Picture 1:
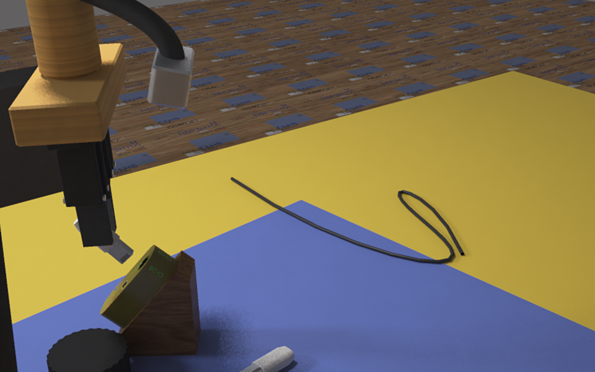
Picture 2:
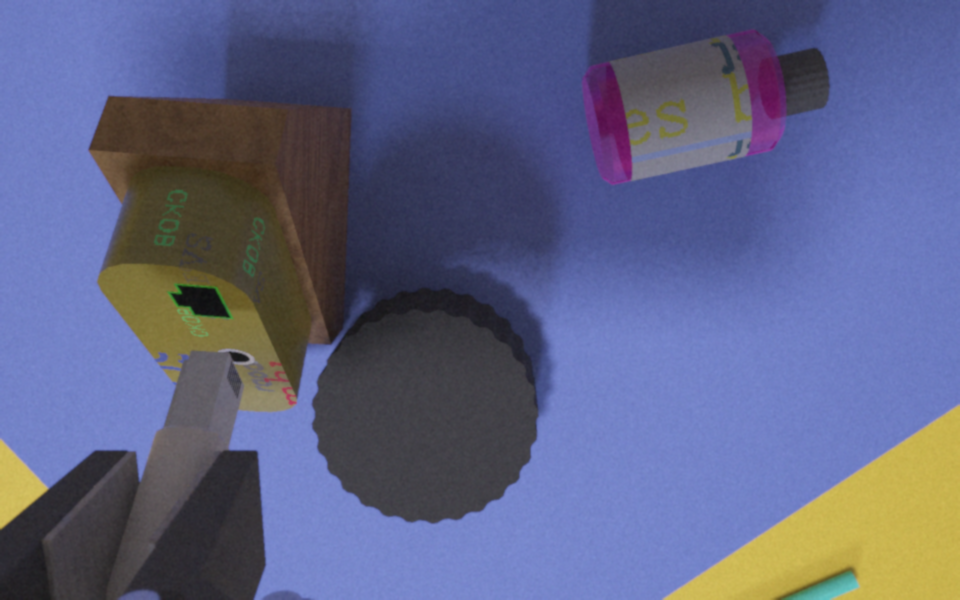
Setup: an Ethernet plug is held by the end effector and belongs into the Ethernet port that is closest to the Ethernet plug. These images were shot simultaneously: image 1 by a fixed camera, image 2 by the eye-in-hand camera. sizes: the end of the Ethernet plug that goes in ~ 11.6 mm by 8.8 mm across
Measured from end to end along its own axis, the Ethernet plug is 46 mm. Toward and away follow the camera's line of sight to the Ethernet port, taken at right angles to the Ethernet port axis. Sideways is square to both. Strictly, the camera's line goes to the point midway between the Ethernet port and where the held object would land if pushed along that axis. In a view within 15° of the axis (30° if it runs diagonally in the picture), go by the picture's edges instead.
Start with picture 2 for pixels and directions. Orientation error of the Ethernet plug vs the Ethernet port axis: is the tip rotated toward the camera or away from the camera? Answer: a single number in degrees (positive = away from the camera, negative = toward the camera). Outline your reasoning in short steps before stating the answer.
If it were straight, the Ethernet plug would be seen about 69° from end-on
It's seen about 63° from end-on
Its tail end leans 69 - 63 = 6° toward the camera, so its tip points away from the camera
Answer: 6
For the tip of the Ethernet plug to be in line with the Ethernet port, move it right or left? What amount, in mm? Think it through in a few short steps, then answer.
Tip at (218, 367), Ethernet port at (204, 301)
Gap along the axis ≈ 12.6 mm
Pushed straight in, it lands at (234, 304)
Its miss has a component of 29.1 px right
Scale that way ≈ 5.69 px/mm
Offset = 29.1 / 5.69 = 5.1 mm
Answer: 5.1 mm left
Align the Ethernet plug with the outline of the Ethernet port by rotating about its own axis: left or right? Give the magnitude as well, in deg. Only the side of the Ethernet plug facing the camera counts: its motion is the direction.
2° right
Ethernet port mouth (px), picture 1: (143, 263)
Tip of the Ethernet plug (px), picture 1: (128, 257)
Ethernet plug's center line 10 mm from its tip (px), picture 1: (117, 249)
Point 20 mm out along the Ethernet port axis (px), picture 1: (121, 248)
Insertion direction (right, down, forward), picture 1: [0.76, 0.58, 0.28]
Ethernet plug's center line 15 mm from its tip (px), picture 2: (197, 445)
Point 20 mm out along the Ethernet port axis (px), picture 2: (178, 403)
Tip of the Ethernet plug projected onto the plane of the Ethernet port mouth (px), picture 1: (142, 266)
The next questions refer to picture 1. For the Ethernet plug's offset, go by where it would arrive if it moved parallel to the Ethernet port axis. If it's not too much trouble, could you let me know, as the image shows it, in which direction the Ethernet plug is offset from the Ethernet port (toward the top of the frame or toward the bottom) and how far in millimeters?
Toward the bottom of the frame, 2.9 mm
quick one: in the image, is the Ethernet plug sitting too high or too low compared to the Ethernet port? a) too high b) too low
b
